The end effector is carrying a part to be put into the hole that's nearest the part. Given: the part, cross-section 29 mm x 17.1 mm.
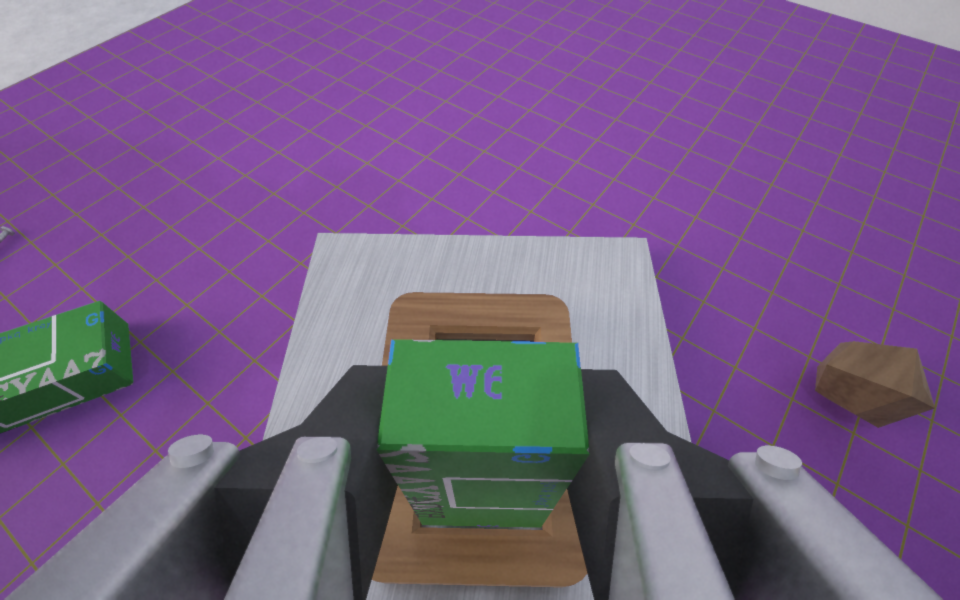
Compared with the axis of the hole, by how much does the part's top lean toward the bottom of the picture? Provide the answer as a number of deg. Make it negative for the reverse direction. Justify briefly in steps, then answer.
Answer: Tip at (482, 490)
50 mm back along its center line: (483, 424)
If it were straight, that would be at (483, 424)
The difference has a component of 0.0 px toward the bottom of the picture
At about 5.77 px/mm, that's 0.0 / 5.77 = 0.0 mm
Its top leans asin(0.0 / 50) = 0° that way
Answer: 0
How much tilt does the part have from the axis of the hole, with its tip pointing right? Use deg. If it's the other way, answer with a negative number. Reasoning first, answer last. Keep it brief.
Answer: Tip at (482, 490)
50 mm back along its center line: (483, 424)
If it were straight, that would be at (483, 424)
The difference has a component of 0.0 px left
At about 5.91 px/mm, that's 0.0 / 5.91 = 0.0 mm
Its top leans asin(0.0 / 50) = 0° that way
Answer: 0
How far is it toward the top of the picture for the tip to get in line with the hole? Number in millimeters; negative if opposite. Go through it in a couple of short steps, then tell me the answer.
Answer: Tip at (482, 490), hole at (482, 484)
Gap along the axis ≈ 15.0 mm
Pushed straight in, it lands at (482, 502)
Its miss has a component of 17.7 px toward the bottom of the picture
Scale that way ≈ 3.72 px/mm
Offset = 17.7 / 3.72 = 4.8 mm
Answer: 4.8
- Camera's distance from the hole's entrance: 14.9 cm
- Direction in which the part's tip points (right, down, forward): [0.00, 0.55, 0.84]
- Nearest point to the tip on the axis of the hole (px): (483, 470)
